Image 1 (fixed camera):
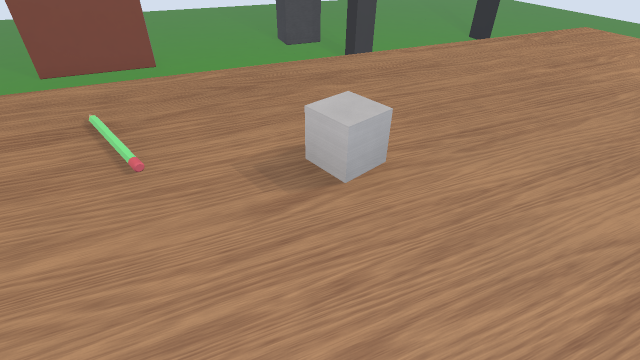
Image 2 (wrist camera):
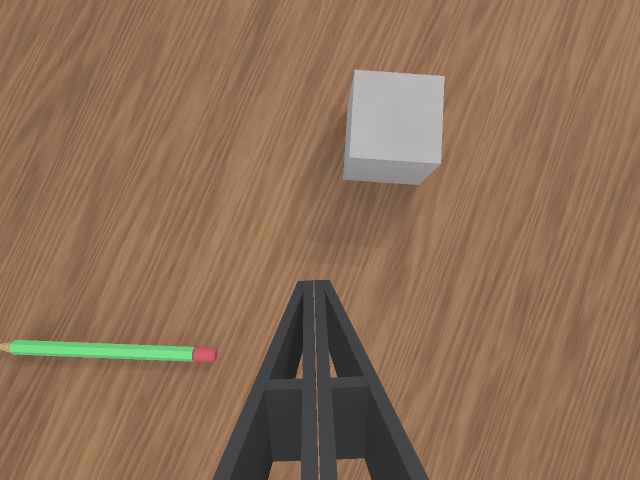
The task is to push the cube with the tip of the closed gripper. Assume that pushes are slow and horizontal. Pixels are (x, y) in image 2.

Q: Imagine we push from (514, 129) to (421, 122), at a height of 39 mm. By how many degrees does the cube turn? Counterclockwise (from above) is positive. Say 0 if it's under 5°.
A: 0
